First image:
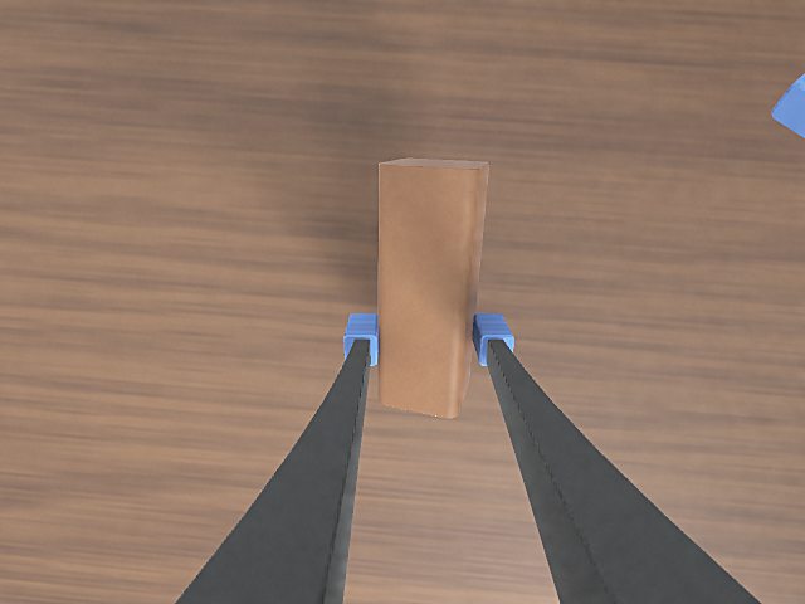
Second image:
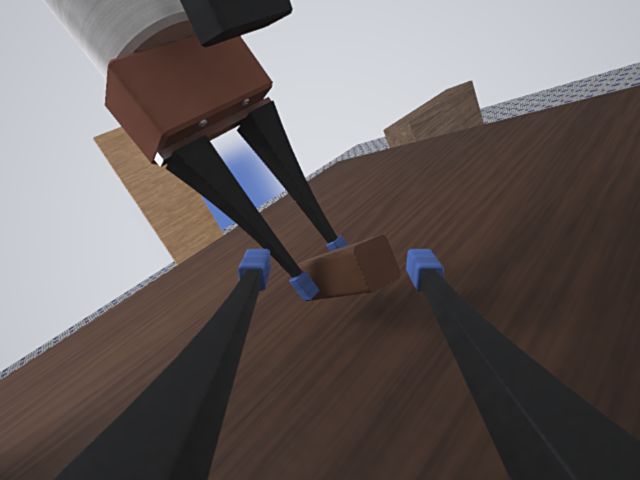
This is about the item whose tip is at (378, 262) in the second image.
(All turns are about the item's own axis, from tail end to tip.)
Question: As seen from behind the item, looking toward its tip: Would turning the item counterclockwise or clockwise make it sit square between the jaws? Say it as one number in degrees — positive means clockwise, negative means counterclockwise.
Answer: +18
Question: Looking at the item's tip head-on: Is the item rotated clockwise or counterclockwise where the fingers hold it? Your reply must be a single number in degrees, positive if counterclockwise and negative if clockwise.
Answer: -18
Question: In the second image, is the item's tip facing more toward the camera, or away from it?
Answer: toward
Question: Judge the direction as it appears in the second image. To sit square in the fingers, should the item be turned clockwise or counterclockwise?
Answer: counterclockwise
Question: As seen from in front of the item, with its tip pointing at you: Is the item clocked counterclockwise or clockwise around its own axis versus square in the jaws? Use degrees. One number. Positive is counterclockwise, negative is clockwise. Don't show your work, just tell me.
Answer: -18
